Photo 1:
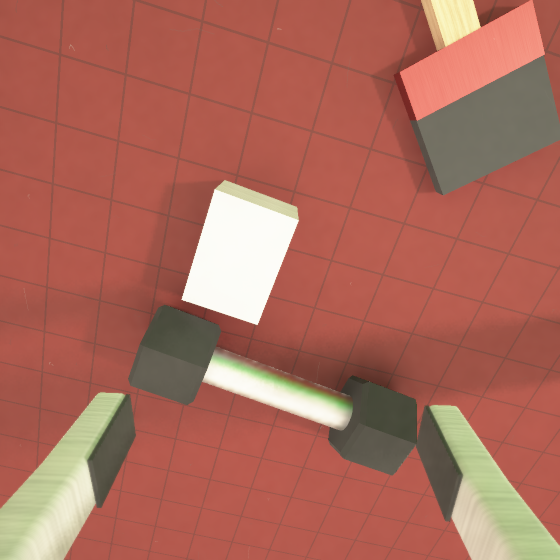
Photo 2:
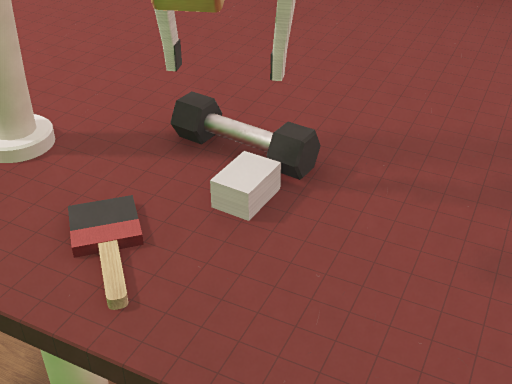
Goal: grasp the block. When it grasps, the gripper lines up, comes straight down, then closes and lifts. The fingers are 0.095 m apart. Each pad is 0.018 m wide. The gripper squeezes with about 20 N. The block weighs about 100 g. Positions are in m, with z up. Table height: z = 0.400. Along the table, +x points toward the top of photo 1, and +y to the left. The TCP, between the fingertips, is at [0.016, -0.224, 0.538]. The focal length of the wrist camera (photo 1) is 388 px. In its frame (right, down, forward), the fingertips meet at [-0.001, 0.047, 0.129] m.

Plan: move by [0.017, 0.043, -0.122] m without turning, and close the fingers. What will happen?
It's held firmly, and lifts cleanly.

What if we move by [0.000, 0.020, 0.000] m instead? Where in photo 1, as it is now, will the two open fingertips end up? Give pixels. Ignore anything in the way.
[75, 414] and [360, 425]

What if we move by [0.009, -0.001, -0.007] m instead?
[139, 381] and [419, 391]

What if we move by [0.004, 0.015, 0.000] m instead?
[86, 404] and [375, 415]

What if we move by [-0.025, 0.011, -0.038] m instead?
[147, 398] and [359, 406]

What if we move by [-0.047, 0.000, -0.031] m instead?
[173, 450] and [383, 458]

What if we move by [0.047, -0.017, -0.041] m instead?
[198, 243] and [446, 252]

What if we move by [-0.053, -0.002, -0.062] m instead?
[194, 412] and [373, 418]
